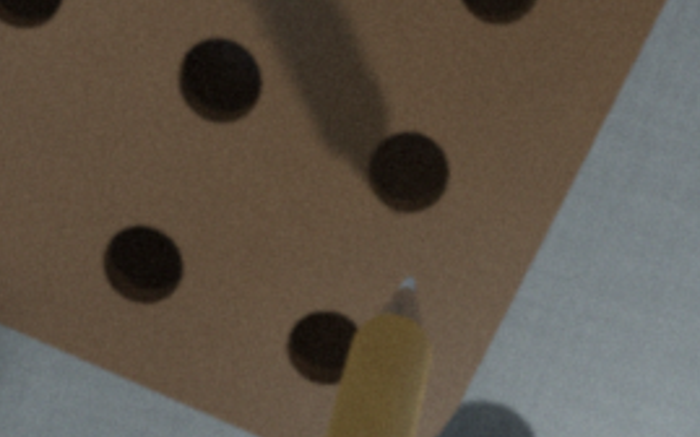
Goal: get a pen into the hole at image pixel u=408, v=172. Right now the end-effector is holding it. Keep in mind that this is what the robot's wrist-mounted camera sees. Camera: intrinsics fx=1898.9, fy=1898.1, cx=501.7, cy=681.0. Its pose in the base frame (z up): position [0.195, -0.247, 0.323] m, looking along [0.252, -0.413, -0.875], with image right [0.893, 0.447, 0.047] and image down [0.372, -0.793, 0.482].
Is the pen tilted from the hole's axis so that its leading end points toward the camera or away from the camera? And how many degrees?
Toward, 7°
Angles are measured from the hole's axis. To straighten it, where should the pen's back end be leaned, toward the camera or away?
It should be leaned toward the camera.
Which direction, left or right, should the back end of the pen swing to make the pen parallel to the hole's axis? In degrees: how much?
Right, 6°
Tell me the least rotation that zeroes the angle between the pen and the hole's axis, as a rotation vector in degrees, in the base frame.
[-9, 3, 0]
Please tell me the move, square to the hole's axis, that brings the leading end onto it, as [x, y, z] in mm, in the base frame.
[-5.0, 10.4, 0.0]
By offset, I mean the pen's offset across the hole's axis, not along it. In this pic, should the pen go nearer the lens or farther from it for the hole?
Nearer
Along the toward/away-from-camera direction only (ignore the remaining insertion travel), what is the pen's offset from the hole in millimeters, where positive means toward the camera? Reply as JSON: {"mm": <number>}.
{"mm": -11.5}
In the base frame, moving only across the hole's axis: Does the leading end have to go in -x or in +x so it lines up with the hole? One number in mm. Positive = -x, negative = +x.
5.0
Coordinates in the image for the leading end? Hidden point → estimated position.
(410, 280)
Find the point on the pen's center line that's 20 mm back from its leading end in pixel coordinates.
(392, 350)
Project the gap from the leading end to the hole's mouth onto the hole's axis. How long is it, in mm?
Unclear when looking along the axis: probably 0 to 24 mm. A side view would help.
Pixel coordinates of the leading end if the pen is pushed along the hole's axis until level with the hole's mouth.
(409, 260)
